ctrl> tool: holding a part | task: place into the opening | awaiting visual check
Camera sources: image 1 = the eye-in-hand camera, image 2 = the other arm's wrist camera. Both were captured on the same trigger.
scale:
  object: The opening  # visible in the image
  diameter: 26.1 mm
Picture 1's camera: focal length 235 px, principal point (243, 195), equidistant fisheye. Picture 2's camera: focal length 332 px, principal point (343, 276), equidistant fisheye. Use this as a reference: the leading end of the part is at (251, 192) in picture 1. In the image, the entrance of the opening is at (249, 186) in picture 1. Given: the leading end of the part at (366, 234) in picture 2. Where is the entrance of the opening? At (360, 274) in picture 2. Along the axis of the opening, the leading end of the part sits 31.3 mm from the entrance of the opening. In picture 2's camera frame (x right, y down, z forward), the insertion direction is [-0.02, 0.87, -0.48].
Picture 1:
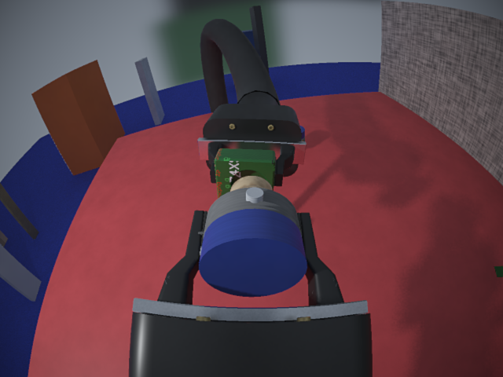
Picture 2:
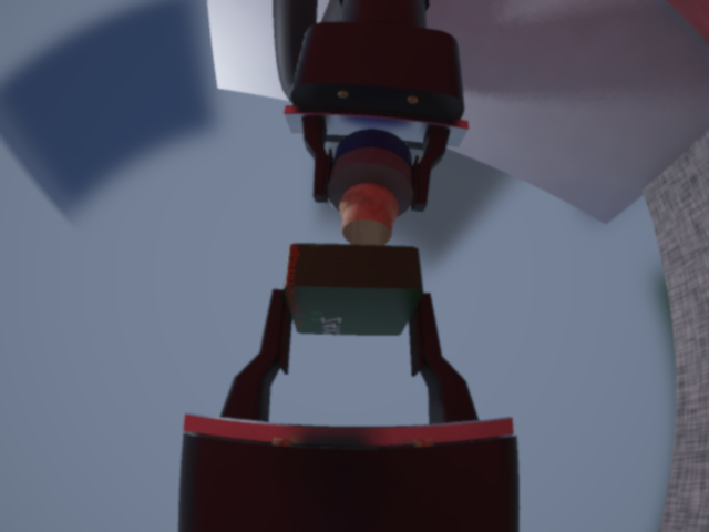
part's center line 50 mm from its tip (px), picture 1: (252, 269)
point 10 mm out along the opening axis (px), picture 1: (247, 194)
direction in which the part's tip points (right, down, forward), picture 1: [0.01, -0.62, 0.78]
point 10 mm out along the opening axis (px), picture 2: (360, 251)
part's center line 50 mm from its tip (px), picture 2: (373, 161)
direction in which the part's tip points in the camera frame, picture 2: [-0.11, 0.88, -0.47]
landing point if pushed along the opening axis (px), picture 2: (367, 296)
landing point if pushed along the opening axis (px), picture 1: (255, 164)

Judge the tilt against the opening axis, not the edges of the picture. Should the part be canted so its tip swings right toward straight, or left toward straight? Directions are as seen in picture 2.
Right

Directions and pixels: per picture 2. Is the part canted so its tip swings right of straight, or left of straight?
Left

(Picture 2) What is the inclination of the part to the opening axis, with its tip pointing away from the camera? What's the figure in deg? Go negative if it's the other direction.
0.4

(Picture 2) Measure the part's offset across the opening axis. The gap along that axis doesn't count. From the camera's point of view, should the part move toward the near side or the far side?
Toward the near side.

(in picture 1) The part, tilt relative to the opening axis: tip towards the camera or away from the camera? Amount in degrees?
towards, 0.2 deg
